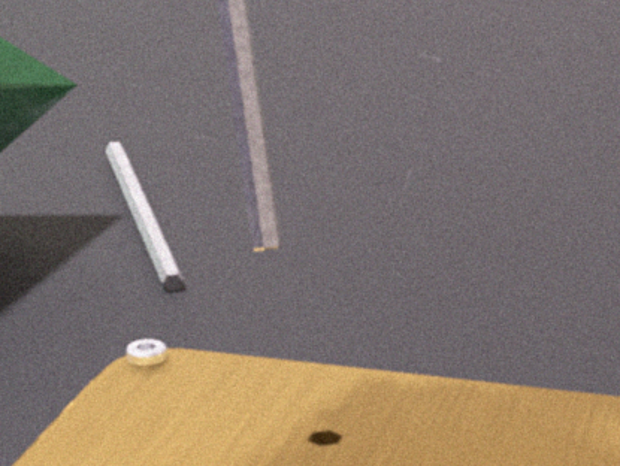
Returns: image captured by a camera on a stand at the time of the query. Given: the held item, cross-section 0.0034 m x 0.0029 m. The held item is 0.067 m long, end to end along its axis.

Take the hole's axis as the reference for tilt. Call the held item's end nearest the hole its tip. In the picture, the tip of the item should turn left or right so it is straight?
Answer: left
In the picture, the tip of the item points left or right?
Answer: right
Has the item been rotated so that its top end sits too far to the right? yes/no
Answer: no
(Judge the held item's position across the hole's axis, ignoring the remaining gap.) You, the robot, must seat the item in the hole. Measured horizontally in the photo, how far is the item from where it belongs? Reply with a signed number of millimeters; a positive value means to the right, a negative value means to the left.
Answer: -5.9 mm
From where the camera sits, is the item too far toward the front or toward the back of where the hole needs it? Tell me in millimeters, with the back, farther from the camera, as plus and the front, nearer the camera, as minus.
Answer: +10.6 mm
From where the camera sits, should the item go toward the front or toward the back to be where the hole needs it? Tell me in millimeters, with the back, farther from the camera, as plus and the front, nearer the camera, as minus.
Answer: -10.6 mm
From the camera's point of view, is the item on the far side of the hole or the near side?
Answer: The far side
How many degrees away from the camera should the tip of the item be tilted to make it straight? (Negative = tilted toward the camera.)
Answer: 19.9°
